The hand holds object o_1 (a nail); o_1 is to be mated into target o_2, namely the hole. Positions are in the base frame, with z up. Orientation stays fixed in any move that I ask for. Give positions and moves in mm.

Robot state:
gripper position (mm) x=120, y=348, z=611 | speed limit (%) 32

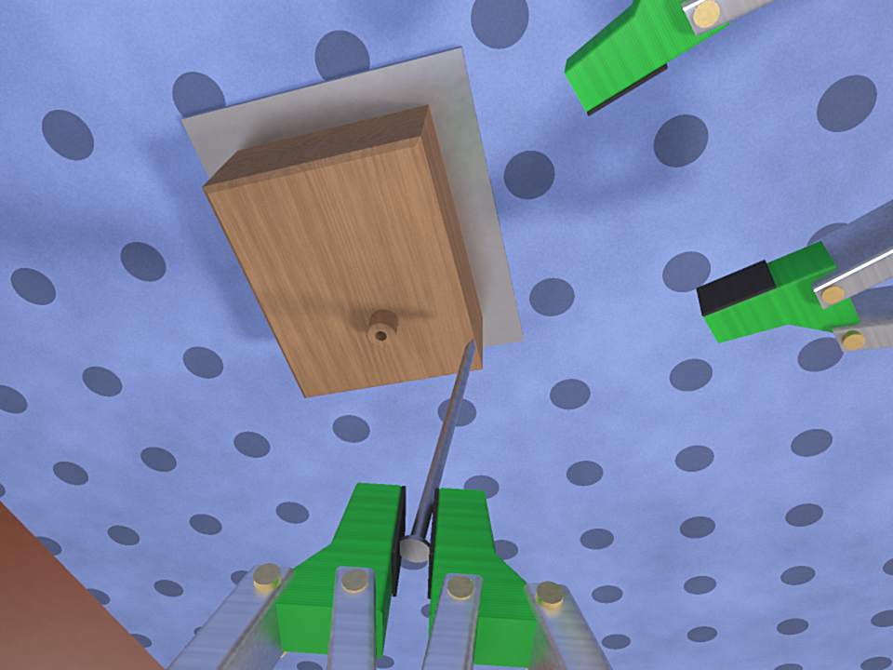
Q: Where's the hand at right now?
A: x=120, y=348, z=611
